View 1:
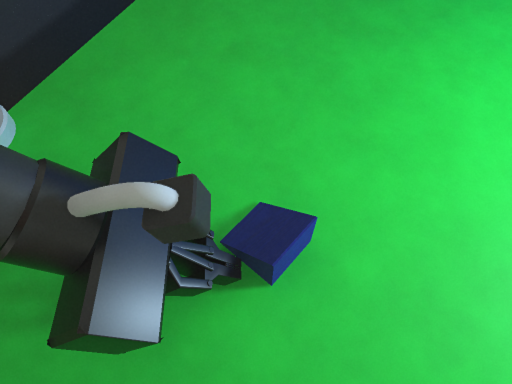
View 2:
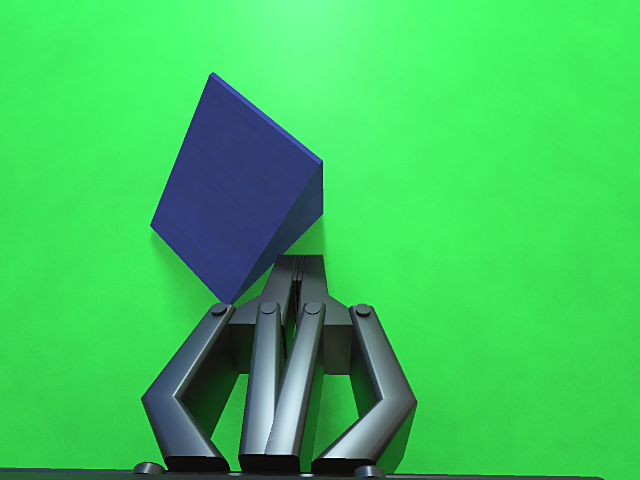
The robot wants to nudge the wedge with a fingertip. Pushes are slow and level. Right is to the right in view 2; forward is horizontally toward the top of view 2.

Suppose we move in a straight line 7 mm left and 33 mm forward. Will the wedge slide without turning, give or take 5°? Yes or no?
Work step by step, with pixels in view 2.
The push goes from (301, 276) to (289, 206).
In view 2, it goes mostly up.
The center of mass is at (243, 193). Projected to the push's height, it's at (245, 197).
The push's line passes right of the center of mass.
Pushing up, right of the center of mass, turns it counterclockwise.
Answer: No

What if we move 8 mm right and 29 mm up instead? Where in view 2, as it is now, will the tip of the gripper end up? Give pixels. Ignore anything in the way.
(317, 262)

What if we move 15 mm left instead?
(268, 276)
